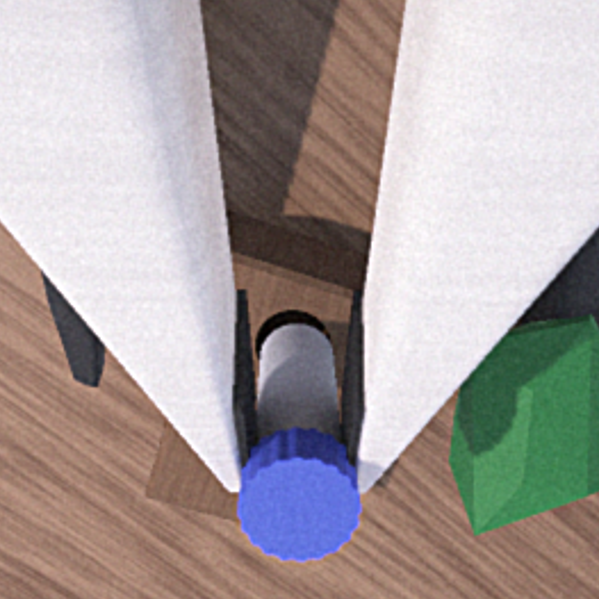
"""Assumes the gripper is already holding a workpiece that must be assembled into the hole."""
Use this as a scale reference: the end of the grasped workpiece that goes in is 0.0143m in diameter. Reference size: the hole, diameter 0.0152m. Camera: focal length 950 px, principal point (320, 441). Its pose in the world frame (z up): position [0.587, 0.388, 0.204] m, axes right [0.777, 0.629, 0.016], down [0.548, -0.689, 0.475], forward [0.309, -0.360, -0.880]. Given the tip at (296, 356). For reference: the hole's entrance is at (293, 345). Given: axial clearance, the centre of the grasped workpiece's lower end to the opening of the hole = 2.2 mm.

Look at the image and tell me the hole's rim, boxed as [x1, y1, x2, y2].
[255, 309, 331, 380]
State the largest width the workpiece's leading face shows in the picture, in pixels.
65
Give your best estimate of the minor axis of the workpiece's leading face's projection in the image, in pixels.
60
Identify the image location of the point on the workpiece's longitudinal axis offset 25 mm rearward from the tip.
(297, 413)
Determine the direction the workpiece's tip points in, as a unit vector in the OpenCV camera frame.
[-0.03, -0.48, 0.88]
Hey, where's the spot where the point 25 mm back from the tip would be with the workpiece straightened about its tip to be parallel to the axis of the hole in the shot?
(295, 412)
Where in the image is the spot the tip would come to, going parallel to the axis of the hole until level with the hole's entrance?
(296, 351)
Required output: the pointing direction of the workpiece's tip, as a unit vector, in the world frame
[-0.01, 0.00, -1.00]
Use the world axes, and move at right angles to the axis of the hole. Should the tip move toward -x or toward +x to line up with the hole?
-x
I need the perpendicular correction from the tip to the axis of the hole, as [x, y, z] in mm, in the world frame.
[-1.4, 0.5, 0.0]
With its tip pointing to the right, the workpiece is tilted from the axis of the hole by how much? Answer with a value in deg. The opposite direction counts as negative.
-1
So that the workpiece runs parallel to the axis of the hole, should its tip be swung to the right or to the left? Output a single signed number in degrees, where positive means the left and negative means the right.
-1
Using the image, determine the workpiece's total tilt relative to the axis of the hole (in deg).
1
